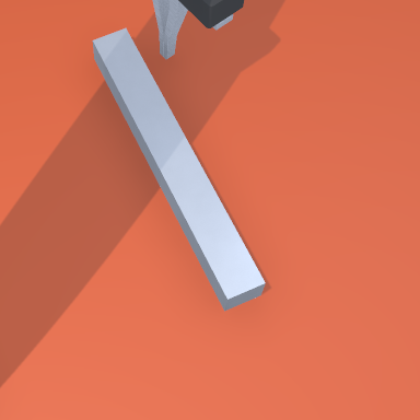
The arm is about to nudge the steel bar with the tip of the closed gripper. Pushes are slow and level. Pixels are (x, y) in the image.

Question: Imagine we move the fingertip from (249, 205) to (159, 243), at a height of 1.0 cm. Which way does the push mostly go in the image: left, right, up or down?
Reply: left

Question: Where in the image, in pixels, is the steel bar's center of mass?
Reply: (172, 161)

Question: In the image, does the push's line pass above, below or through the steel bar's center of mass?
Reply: Below it

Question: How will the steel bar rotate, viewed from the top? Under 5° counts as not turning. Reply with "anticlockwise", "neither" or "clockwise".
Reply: clockwise
